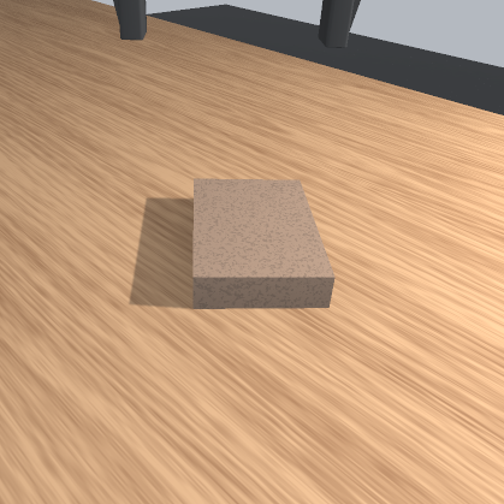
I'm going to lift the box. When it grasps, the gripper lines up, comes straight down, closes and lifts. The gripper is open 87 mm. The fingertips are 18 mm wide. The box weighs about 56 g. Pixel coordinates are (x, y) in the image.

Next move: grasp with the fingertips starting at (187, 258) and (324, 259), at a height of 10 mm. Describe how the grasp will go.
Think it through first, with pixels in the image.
Way in: clear.
The fingers overlap it by 13 mm from their tips.
Width at the pads: 80 mm
Once gripped, the pads press on it head-on.
Weight: about 56 g
Center of mass: (253, 235), 25 mm horizontally from the middle of where it's gripped
The pads can hold that.
Answer: It's held firmly, and lifts cleanly.
